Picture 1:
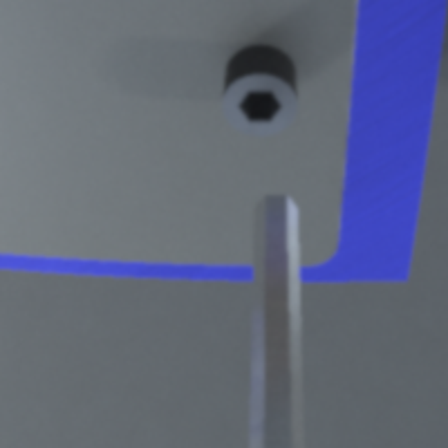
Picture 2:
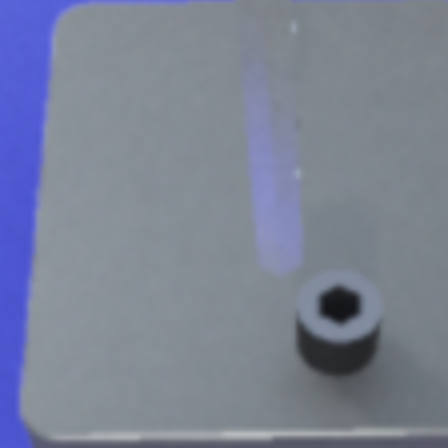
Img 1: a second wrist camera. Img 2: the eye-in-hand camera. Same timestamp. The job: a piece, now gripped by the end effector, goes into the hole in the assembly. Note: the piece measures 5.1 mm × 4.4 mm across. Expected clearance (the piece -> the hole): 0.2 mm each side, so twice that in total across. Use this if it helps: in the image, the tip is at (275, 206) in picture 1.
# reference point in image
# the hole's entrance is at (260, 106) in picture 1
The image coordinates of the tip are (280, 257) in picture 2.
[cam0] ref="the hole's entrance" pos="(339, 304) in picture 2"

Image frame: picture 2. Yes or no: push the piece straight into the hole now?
No. Tilt the piece's rear end 2° right, pivoting on its tip. Move the piece 6.3 mm right and 2.5 mm farther from the camera. Then slide it straight in.
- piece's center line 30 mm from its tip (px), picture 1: (276, 422)
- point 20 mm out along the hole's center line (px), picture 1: (257, 215)
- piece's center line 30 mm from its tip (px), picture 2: (266, 32)
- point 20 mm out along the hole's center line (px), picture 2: (348, 183)
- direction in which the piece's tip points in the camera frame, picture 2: [0.06, 0.51, 0.86]
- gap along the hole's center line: 11.2 mm
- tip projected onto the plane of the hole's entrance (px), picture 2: (280, 321)
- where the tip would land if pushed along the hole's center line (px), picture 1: (275, 148)
